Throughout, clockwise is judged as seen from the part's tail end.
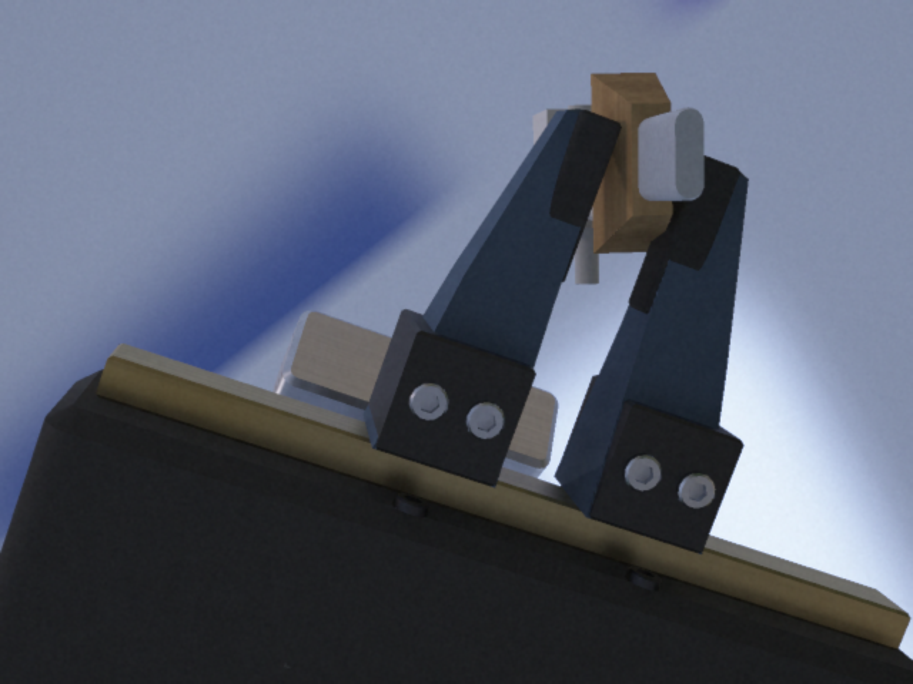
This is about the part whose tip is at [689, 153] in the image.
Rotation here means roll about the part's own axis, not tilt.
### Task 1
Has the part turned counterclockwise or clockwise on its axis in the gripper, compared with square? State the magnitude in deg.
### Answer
clockwise, 21°
